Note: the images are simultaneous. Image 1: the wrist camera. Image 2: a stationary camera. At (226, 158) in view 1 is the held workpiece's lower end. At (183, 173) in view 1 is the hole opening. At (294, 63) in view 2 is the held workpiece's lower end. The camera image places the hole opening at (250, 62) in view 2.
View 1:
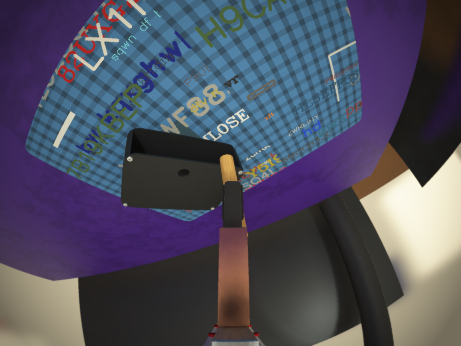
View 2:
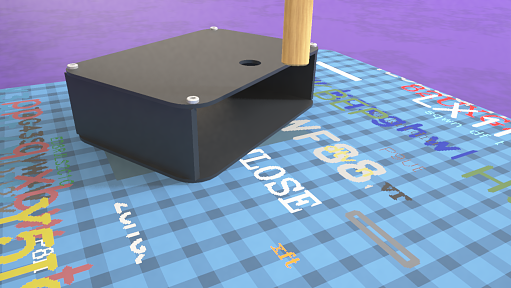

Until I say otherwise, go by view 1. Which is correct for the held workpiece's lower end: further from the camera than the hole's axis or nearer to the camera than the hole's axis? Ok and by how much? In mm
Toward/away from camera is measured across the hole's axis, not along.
19.3 mm nearer
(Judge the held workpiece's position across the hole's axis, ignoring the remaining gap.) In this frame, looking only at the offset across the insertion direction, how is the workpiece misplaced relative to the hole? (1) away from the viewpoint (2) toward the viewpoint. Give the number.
2
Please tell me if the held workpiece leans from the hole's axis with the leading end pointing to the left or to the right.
Right
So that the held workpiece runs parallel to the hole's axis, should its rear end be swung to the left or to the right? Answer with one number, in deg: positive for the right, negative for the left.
7
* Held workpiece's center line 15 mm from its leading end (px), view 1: (228, 173)
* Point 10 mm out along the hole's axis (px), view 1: (185, 181)
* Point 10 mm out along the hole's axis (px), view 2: (250, 42)
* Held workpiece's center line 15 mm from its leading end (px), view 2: (297, 24)
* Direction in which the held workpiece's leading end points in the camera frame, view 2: [-0.03, 0.94, 0.35]
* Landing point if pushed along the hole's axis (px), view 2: (292, 91)
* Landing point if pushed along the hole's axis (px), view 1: (222, 148)
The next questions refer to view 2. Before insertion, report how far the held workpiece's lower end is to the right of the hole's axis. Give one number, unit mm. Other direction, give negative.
19.7
